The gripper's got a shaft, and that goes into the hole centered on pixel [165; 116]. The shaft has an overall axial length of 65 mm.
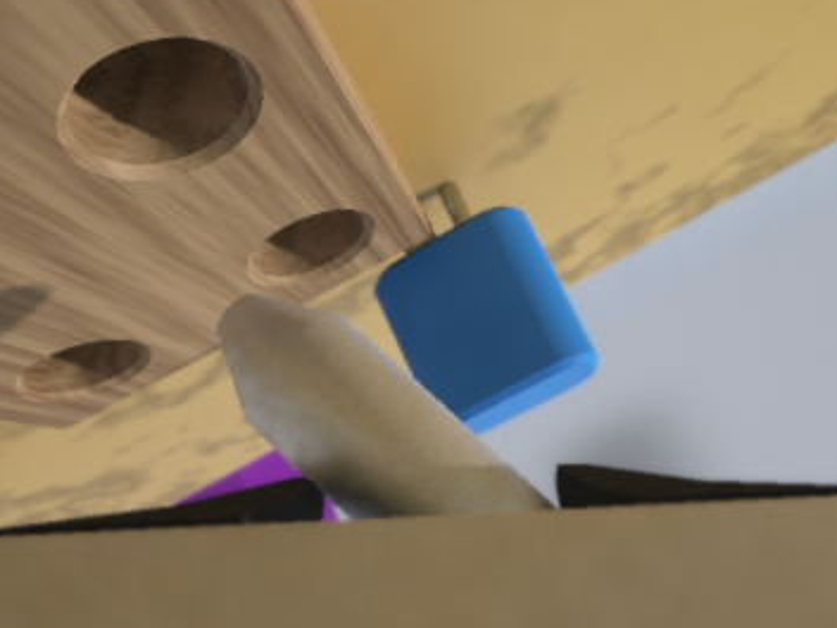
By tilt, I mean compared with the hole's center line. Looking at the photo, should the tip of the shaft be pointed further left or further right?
It should be pointed further right.
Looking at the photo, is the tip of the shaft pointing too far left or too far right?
It's pointing too far left.
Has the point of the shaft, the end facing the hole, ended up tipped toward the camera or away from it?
Away from it
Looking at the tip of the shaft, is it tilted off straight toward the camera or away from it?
Away
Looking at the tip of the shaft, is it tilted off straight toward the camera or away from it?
Away
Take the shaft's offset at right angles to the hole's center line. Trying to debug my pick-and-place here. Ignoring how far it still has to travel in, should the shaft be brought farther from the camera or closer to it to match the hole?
Closer
